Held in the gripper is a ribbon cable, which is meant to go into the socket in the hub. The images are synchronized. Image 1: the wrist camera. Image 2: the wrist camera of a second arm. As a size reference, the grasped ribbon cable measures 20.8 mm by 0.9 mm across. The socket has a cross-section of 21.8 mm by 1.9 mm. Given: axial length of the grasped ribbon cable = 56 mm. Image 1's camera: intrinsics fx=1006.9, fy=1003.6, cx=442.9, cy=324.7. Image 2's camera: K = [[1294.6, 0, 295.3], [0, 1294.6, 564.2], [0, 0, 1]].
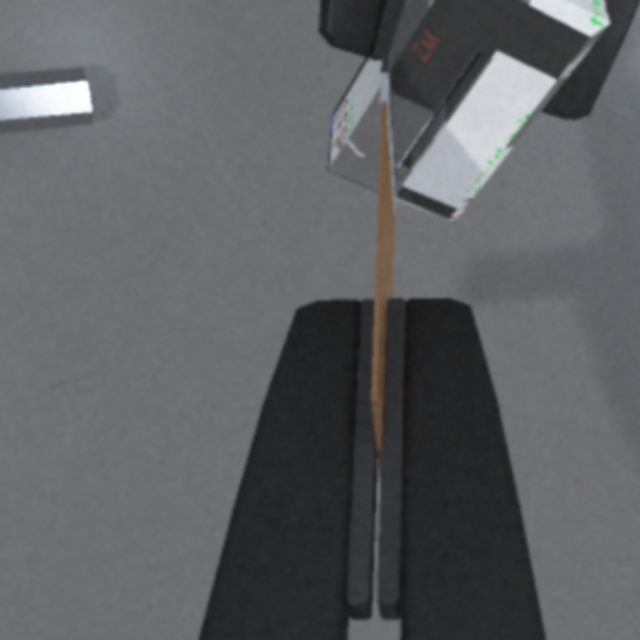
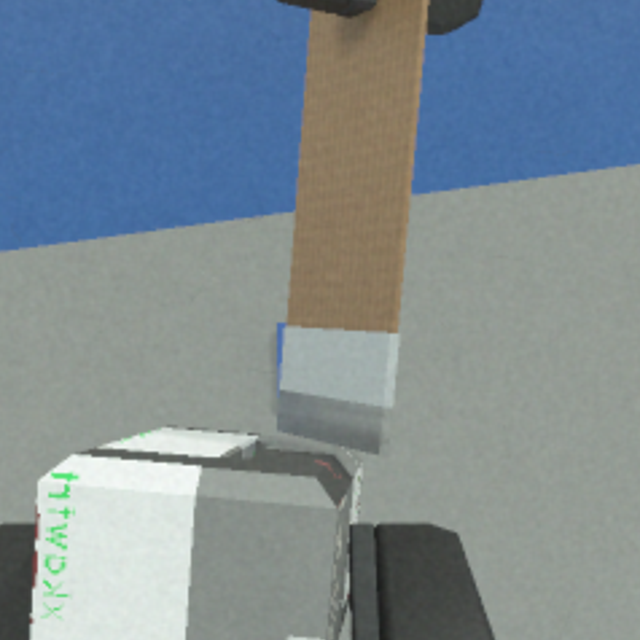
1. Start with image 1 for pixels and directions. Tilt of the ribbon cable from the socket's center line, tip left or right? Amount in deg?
0°
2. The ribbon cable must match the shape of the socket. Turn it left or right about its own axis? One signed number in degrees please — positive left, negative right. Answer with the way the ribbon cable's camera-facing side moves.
-30
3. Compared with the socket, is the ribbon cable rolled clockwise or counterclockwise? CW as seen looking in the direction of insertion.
counterclockwise
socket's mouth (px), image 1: x=442, y=115
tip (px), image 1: x=389, y=119
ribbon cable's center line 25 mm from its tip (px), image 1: x=386, y=246
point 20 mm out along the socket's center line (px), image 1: x=445, y=213
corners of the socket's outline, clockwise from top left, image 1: x=477, y=53, x=489, y=59, x=411, y=171, x=399, y=166
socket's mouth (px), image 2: x=251, y=447
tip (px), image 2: x=328, y=442
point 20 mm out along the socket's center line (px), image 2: x=269, y=212
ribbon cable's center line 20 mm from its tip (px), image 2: x=347, y=213
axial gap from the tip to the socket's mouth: 1 mm
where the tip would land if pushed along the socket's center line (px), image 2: x=327, y=450
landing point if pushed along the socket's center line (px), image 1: x=389, y=116
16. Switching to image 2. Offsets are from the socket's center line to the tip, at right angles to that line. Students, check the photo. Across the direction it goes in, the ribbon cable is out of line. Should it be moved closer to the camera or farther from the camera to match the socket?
Closer
